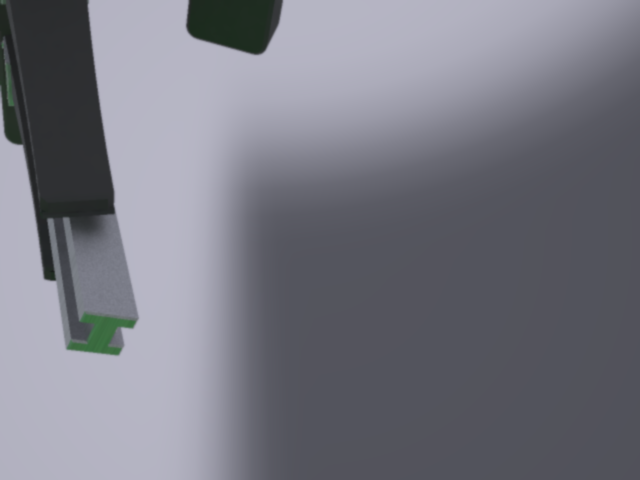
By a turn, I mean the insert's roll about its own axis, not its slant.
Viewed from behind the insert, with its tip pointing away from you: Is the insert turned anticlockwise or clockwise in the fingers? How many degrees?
anticlockwise, 20°

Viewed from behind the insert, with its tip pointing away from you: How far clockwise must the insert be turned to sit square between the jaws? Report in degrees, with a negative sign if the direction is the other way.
+20

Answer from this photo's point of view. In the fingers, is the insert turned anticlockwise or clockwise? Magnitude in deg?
clockwise, 20°

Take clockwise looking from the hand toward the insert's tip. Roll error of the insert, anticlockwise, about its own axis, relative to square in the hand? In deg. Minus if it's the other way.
+20
